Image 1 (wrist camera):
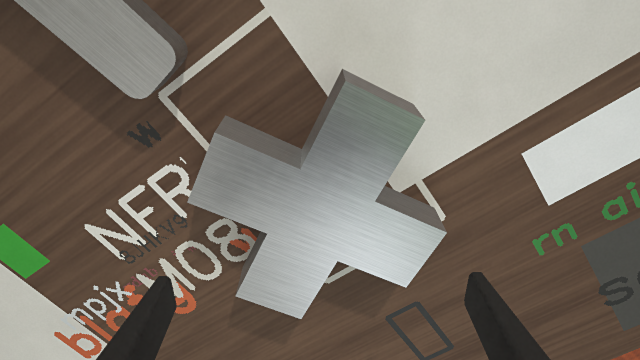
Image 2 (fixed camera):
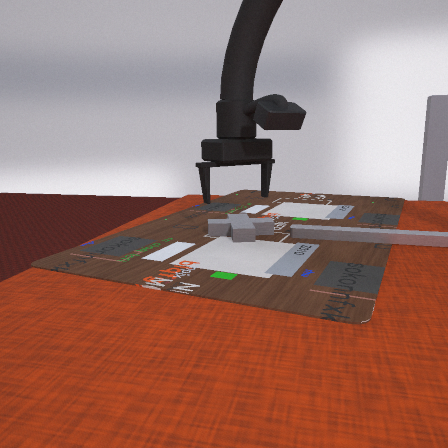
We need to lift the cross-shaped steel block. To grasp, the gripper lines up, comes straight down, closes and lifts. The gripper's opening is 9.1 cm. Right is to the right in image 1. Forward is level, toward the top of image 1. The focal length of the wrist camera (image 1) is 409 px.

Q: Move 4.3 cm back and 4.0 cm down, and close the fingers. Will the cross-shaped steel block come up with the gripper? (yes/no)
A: no

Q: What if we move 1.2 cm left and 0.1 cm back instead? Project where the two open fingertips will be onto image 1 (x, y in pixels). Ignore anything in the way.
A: (134, 294) and (426, 290)

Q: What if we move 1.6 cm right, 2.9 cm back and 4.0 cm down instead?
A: (250, 280) and (462, 277)

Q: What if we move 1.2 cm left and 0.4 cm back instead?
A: (138, 301) and (427, 297)

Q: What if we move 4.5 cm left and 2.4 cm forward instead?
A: (3, 228) and (323, 224)

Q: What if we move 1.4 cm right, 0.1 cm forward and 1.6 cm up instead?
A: (204, 327) and (535, 323)

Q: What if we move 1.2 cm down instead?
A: (184, 267) and (455, 264)
